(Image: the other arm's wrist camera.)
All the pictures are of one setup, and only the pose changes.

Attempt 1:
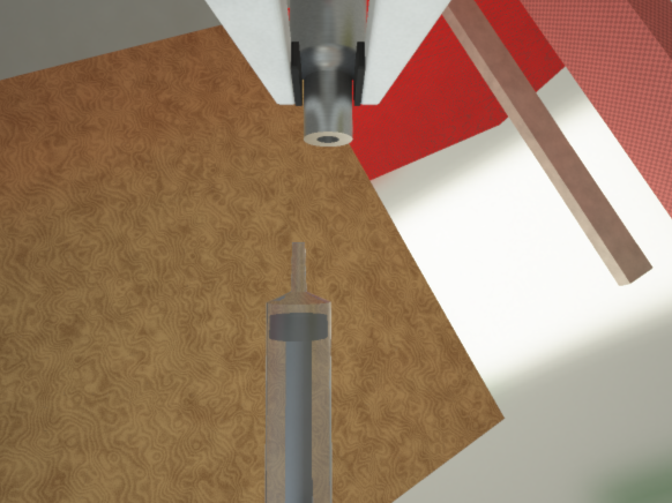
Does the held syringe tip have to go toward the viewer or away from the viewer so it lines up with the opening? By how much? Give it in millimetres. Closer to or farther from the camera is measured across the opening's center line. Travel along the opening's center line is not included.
22.3 mm toward
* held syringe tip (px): (298, 242)
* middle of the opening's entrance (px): (327, 139)
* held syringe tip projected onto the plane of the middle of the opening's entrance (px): (299, 162)
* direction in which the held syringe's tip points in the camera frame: [-0.01, -1.00, 0.09]

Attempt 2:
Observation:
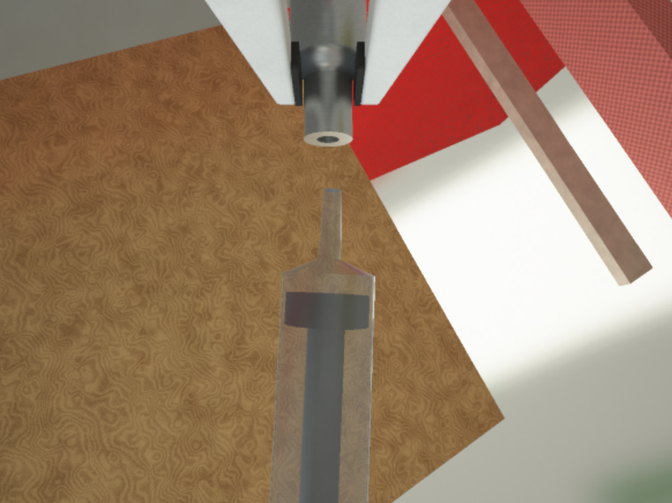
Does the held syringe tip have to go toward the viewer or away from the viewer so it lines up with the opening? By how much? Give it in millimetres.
18.0 mm away
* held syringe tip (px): (332, 190)
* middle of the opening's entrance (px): (327, 139)
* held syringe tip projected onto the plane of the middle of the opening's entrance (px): (332, 113)
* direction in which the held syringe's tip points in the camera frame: [0.04, -0.99, 0.12]

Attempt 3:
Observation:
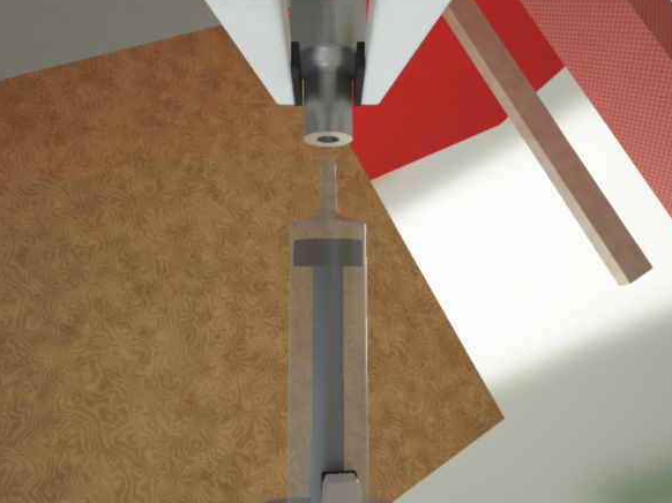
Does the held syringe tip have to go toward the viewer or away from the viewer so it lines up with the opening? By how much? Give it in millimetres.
0.0 mm
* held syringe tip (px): (327, 156)
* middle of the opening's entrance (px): (327, 139)
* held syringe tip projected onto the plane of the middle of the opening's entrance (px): (327, 139)
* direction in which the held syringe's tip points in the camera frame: [0.00, -0.99, 0.11]

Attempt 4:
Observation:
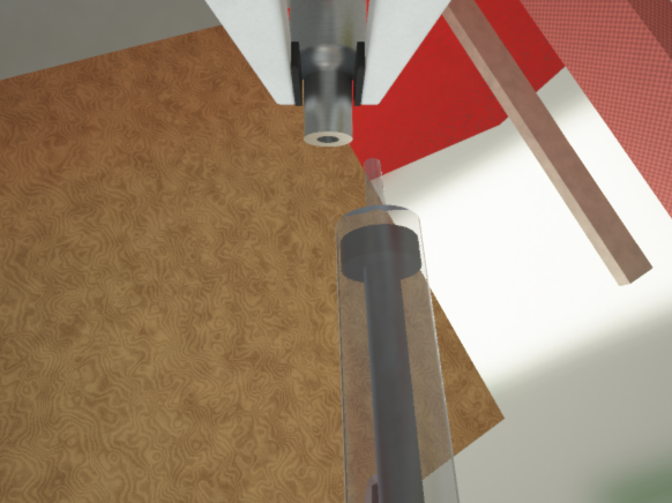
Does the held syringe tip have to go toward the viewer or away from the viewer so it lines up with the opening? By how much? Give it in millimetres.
4.4 mm away
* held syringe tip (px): (372, 162)
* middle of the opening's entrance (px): (327, 139)
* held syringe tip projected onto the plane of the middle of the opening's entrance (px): (371, 133)
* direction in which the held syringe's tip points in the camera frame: [-0.02, -0.88, 0.48]

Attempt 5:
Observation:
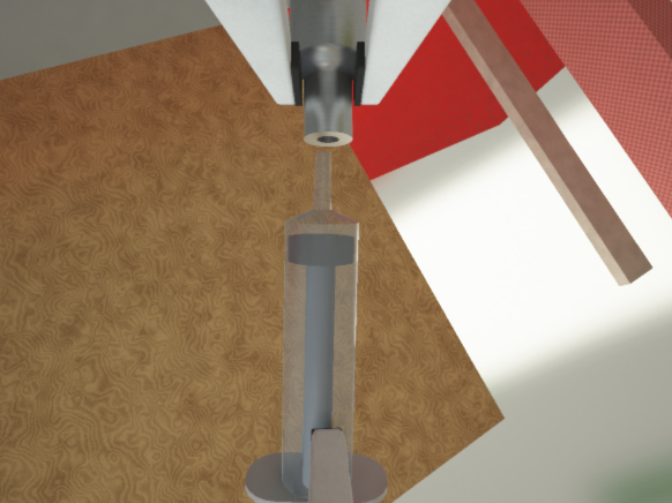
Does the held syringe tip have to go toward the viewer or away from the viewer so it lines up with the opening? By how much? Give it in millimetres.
0.2 mm away
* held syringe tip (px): (323, 152)
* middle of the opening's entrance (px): (327, 139)
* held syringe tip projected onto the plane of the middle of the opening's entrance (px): (323, 139)
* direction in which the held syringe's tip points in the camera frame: [0.02, -1.00, -0.08]

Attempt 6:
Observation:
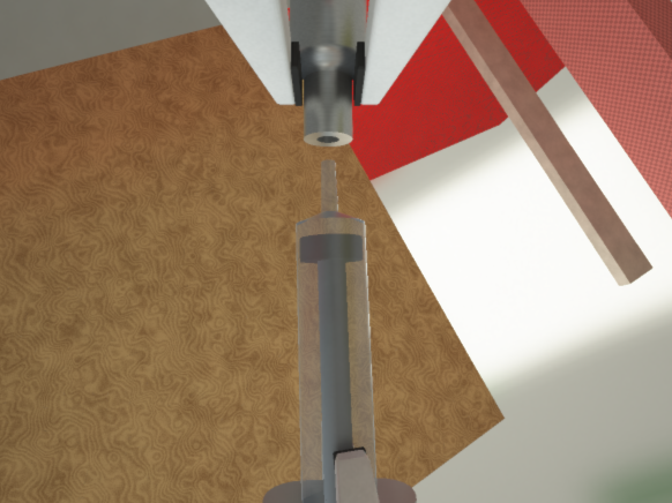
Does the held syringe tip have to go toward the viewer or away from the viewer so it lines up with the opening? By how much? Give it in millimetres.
11.1 mm toward
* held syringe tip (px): (328, 161)
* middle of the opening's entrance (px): (327, 139)
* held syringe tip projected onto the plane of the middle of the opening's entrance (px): (328, 152)
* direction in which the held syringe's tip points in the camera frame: [-0.03, -0.99, 0.16]

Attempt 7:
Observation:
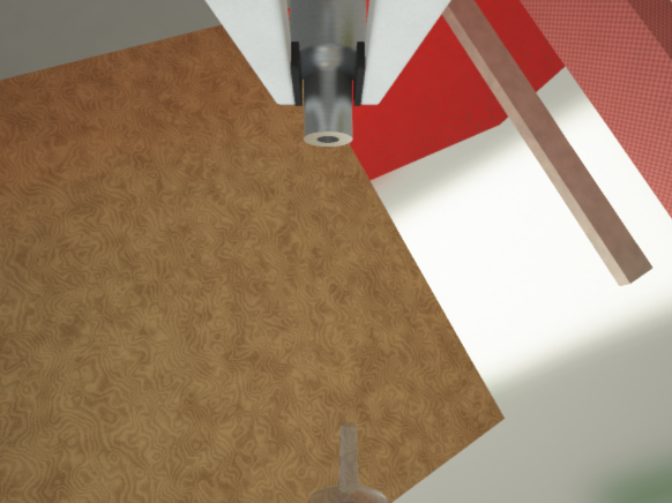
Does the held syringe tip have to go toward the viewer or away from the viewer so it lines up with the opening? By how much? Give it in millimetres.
0.9 mm toward
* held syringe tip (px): (348, 424)
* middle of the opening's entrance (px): (327, 139)
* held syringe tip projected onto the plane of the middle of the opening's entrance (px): (346, 140)
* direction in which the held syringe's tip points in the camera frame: [0.00, -0.99, 0.11]

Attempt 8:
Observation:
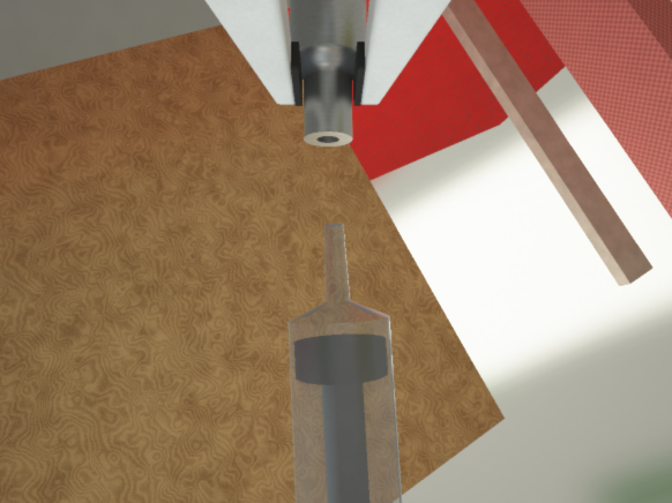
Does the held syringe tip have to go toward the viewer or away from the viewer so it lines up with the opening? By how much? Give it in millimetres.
24.9 mm away
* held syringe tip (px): (333, 225)
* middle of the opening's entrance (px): (327, 139)
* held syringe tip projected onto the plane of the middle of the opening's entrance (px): (333, 100)
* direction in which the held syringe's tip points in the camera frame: [-0.05, -0.99, 0.12]
